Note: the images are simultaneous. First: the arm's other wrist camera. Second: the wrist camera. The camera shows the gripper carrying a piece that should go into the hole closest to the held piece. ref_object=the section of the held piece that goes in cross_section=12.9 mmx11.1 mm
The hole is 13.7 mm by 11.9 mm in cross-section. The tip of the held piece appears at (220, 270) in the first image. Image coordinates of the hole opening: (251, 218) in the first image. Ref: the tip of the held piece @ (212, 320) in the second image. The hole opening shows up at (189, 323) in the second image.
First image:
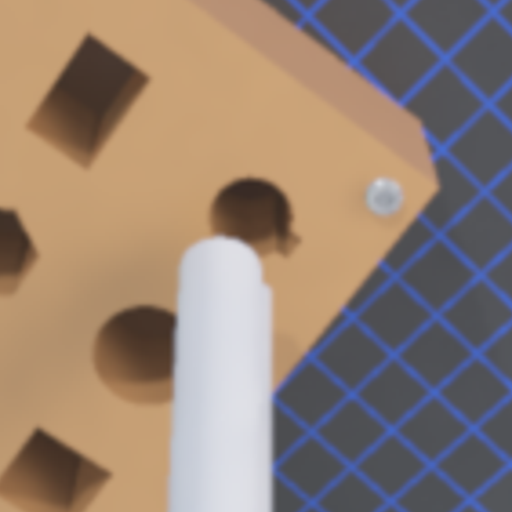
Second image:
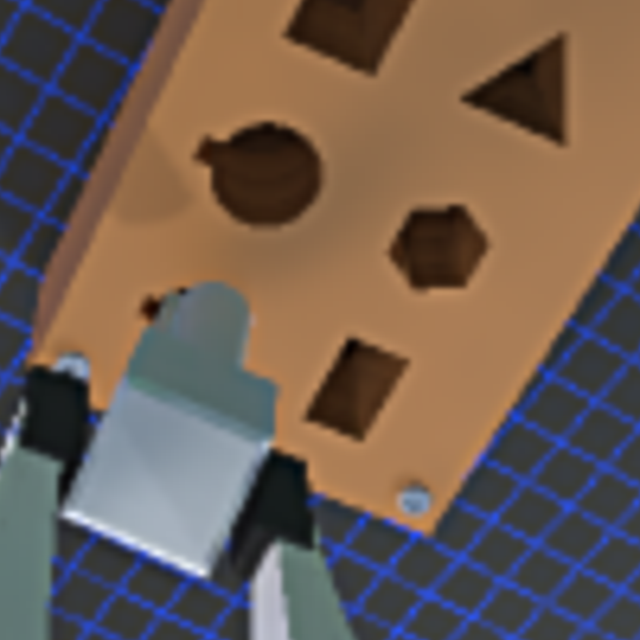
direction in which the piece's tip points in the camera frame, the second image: [0.07, -0.22, 0.97]
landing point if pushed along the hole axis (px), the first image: (221, 249)
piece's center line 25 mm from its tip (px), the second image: (201, 355)
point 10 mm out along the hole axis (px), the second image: (189, 357)
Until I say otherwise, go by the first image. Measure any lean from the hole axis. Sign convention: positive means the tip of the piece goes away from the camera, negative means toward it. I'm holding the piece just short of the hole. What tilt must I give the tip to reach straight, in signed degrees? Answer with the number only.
19
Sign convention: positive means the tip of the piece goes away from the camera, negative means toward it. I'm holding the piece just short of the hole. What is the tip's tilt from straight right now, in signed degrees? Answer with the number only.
-19
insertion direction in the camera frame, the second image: [0.00, -0.51, 0.86]
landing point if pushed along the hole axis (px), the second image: (211, 292)
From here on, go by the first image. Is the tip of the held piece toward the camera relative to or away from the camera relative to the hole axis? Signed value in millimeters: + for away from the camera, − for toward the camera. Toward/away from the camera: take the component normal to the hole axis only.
5
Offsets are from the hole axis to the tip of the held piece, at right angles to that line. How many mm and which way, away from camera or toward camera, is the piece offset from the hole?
5 mm away from the camera.
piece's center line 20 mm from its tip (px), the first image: (217, 369)
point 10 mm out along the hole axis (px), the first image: (250, 242)
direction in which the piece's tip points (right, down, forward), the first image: [0.00, -0.76, 0.65]
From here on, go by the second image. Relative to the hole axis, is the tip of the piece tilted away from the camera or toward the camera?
away
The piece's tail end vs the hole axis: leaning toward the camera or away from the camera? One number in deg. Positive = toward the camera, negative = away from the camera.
18
